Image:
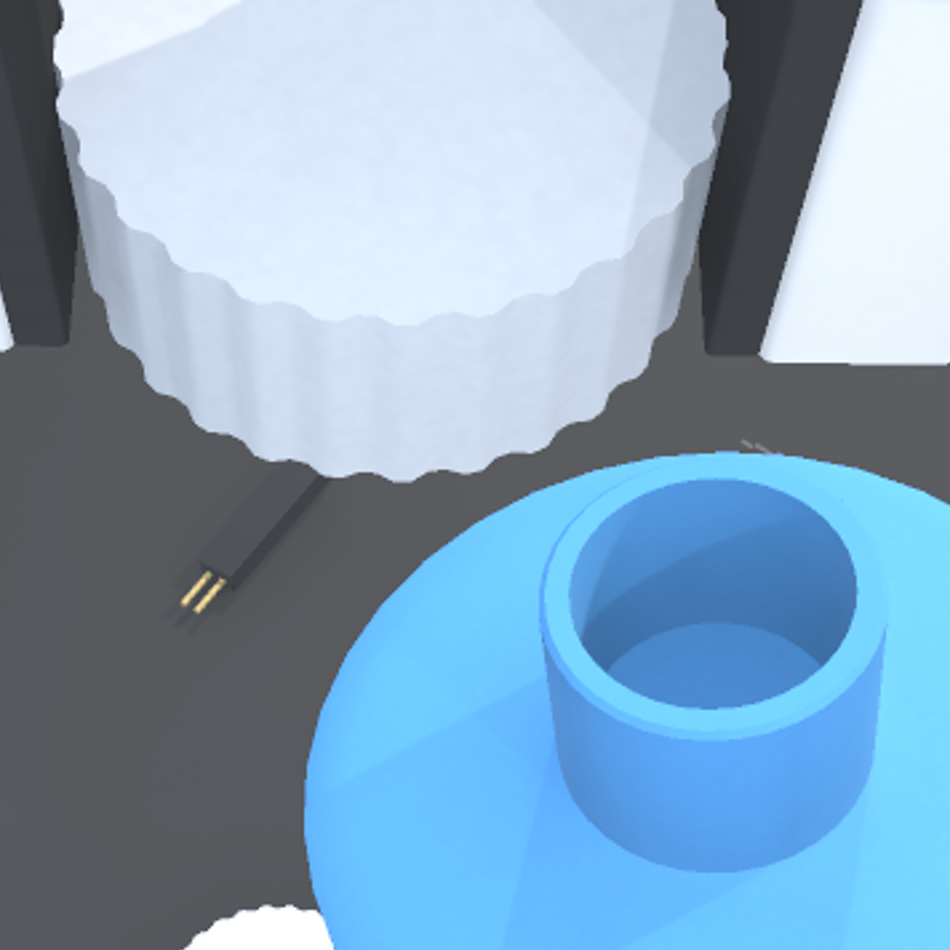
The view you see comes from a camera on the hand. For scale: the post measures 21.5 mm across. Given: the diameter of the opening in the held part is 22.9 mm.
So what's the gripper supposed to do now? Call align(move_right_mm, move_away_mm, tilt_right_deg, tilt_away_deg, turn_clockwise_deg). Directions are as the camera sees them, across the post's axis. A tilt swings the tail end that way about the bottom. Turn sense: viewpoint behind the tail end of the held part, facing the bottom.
align(15.1, 3.5, -8, 9, 0)
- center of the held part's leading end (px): x=389, y=218
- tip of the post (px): x=711, y=590
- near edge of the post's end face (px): x=730, y=729
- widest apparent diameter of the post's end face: 337 px
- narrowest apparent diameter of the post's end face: 268 px
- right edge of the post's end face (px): x=880, y=571
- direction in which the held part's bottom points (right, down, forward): [-0.01, 0.39, 0.92]
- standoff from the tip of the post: 37 mm
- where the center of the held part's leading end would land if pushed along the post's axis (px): x=472, y=661
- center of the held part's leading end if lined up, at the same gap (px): x=702, y=126
